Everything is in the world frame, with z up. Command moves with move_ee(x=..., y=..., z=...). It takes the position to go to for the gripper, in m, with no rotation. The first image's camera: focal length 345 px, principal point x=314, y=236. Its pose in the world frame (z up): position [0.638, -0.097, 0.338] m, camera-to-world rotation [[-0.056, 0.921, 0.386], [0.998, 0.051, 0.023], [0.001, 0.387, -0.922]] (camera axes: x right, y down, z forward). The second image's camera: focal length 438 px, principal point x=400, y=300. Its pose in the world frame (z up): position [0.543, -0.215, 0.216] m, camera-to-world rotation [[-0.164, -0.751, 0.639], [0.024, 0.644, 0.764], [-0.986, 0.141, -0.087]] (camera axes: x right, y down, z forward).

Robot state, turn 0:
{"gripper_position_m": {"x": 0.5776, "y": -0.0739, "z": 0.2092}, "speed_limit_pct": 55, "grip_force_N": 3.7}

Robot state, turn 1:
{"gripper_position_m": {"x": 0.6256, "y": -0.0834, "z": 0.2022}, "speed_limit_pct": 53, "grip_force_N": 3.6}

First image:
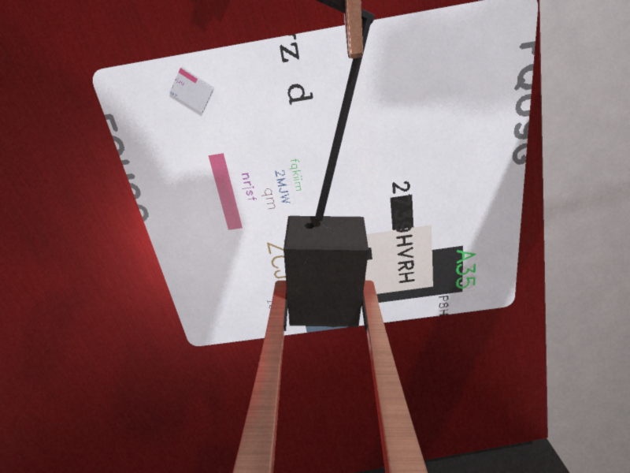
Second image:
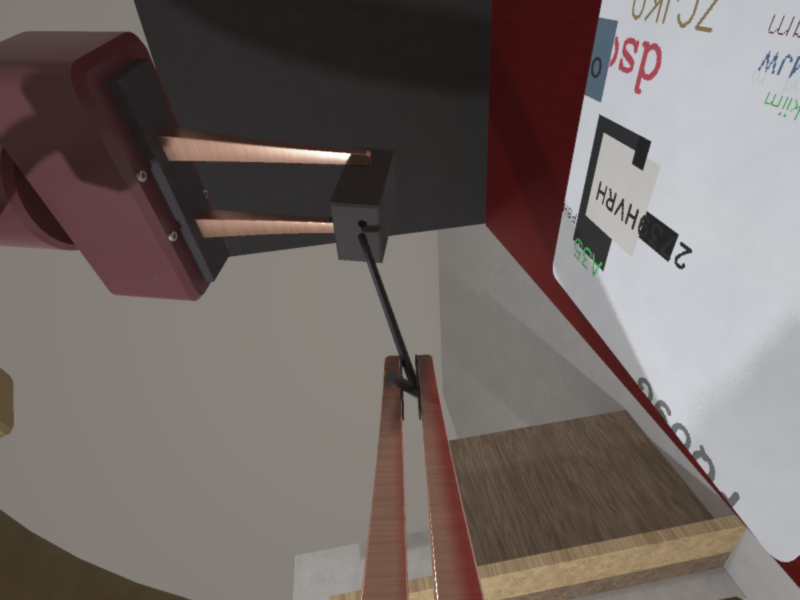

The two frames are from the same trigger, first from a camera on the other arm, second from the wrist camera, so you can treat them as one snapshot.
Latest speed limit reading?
53%
